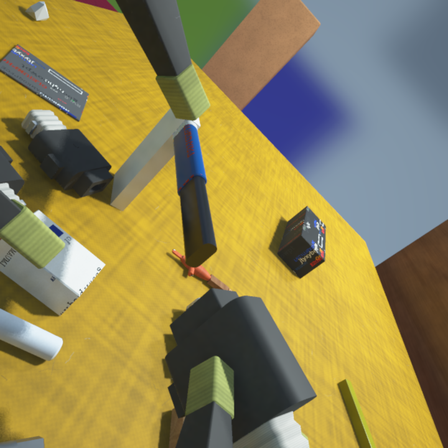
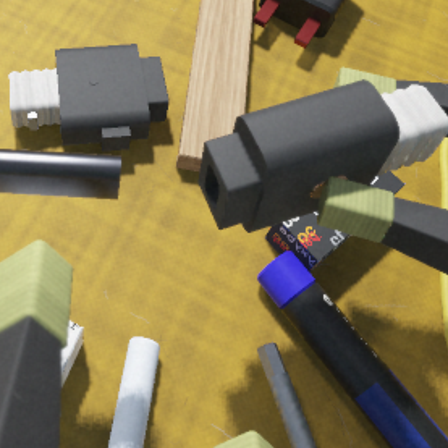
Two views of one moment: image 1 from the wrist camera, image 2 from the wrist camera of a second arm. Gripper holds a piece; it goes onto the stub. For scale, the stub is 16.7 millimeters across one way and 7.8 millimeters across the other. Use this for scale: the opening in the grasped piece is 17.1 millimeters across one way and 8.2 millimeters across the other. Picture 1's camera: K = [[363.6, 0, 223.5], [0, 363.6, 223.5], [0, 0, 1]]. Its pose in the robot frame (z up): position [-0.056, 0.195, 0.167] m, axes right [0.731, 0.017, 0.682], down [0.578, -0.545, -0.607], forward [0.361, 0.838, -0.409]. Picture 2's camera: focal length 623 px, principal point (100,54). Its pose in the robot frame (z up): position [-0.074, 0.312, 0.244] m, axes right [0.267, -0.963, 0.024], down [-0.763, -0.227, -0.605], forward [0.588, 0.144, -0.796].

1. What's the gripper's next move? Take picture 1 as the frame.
Swing the piece's rear end 16° left and 12° to the near side, pivoting on its leading end. Move the piece 2.0 mm right and 2.3 mm to the near side. Then guide it straight on.
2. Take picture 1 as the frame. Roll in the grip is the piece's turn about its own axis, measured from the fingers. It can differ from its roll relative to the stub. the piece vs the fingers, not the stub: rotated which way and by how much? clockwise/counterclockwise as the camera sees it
counterclockwise, 10°
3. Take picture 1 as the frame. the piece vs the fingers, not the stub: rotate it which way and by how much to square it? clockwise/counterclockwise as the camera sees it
clockwise, 10°
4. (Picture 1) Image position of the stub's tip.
(201,255)
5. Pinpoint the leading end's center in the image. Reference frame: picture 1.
(203,308)
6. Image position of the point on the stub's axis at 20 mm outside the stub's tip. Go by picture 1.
(205,291)
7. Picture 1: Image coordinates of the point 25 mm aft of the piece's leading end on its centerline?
(230,366)
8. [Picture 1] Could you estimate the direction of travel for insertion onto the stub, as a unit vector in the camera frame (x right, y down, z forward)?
[-0.14, -0.66, 0.74]
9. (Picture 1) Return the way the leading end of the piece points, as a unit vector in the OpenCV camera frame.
[-0.42, -0.73, 0.54]
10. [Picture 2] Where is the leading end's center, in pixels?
(211,187)
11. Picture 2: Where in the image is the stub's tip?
(119,177)
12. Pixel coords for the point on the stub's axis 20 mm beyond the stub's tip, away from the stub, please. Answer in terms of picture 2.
(190,182)
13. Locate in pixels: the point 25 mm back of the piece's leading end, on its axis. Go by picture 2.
(292,162)
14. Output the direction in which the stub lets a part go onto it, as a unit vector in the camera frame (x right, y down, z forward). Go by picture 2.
[-1.00, -0.05, 0.01]
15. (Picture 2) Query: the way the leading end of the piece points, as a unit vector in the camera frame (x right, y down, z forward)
[-0.96, 0.26, -0.14]
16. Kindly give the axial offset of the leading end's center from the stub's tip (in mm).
26.5
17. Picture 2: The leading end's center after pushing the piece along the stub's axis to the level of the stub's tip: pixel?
(119,181)
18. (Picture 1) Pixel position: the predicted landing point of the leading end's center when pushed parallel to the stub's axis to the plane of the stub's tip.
(197,259)
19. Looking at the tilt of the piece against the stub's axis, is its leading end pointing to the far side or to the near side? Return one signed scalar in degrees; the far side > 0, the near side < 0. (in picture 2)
-5
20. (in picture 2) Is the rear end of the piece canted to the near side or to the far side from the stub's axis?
Far side
